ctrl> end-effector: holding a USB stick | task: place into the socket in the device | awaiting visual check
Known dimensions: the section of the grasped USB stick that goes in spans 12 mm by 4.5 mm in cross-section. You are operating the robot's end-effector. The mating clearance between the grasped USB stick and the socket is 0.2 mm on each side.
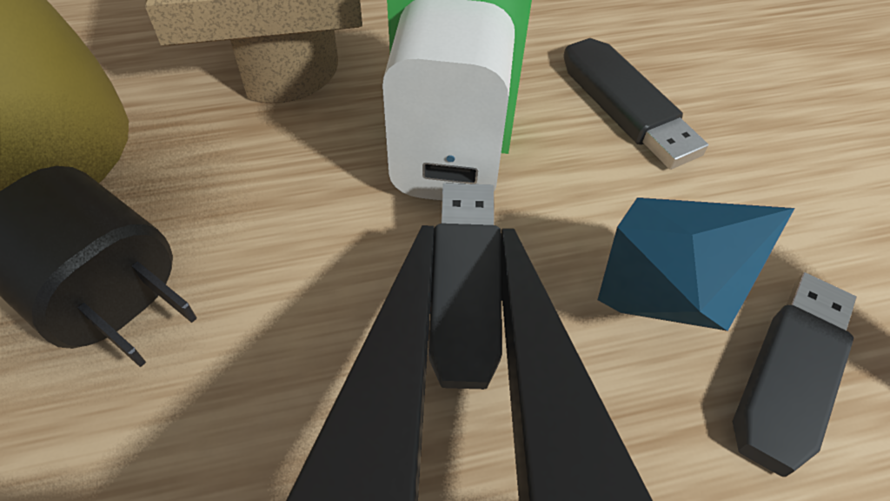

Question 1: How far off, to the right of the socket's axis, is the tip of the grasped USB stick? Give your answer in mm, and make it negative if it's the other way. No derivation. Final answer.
4.8
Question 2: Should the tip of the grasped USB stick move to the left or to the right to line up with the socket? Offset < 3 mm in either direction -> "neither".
Left
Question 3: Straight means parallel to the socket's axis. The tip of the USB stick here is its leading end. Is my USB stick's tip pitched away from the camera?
No.
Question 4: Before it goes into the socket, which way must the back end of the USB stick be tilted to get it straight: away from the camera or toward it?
The back end must be tilted 7° toward the camera.
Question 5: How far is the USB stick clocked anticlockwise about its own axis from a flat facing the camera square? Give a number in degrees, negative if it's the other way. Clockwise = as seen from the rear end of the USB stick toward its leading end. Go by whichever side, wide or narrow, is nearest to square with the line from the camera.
-2
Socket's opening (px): (450, 173)
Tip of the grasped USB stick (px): (468, 188)
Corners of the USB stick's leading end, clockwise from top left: (442, 182), (494, 184), (492, 194), (442, 192)
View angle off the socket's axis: 48°
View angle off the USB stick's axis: 56°
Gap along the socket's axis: 4.1 mm
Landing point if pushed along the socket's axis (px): (469, 175)
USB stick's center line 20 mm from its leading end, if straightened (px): (458, 257)
